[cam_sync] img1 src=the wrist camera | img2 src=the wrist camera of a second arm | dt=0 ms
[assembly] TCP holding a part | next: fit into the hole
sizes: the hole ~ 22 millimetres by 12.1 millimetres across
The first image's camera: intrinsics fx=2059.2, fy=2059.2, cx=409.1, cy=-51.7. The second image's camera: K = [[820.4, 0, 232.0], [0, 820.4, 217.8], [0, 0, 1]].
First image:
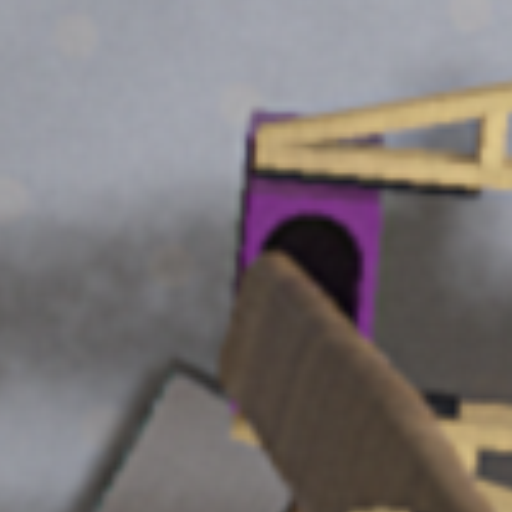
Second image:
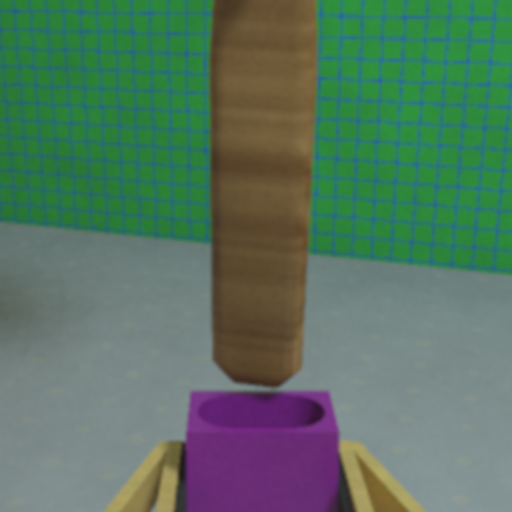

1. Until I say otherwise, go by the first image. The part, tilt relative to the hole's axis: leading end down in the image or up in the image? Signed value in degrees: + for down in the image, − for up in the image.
-1
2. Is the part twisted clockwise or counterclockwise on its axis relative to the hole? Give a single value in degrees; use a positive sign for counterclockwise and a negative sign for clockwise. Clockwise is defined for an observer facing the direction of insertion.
-12
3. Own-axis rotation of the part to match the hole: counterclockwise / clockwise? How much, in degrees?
12° counterclockwise
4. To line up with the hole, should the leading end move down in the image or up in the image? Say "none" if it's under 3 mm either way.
none
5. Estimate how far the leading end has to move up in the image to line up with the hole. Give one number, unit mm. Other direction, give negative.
0.1
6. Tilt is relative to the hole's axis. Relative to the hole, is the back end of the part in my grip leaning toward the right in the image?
Yes
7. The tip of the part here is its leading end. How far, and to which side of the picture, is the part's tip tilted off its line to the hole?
12° to the left
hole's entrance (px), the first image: [306, 307]
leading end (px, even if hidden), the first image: [251, 315]
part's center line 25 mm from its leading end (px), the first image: [295, 373]
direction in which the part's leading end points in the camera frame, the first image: [-0.25, -0.06, 0.97]
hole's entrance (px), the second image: [261, 410]
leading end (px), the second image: [256, 379]
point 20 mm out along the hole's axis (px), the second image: [262, 300]
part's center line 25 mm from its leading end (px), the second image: [259, 256]
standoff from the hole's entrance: 2.9 mm
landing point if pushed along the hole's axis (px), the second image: [256, 394]
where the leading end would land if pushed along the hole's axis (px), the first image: [251, 309]
